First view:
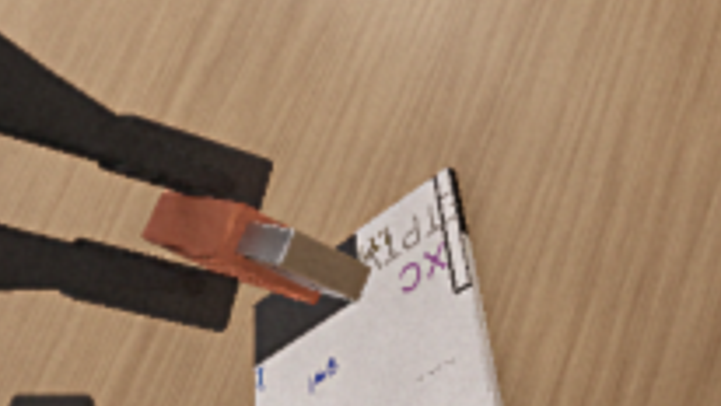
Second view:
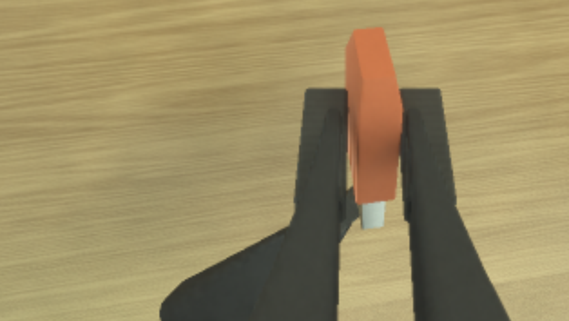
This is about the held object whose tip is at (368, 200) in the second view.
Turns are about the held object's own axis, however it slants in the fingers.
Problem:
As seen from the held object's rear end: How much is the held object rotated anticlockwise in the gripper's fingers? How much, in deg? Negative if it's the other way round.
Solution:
9

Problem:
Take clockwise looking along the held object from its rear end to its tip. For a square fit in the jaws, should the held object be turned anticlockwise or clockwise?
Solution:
Clockwise

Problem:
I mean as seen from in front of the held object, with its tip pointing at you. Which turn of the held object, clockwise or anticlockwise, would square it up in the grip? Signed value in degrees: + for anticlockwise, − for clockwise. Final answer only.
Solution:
9

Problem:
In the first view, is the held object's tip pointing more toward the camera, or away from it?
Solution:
Toward

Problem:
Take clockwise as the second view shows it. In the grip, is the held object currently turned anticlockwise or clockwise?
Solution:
Anticlockwise
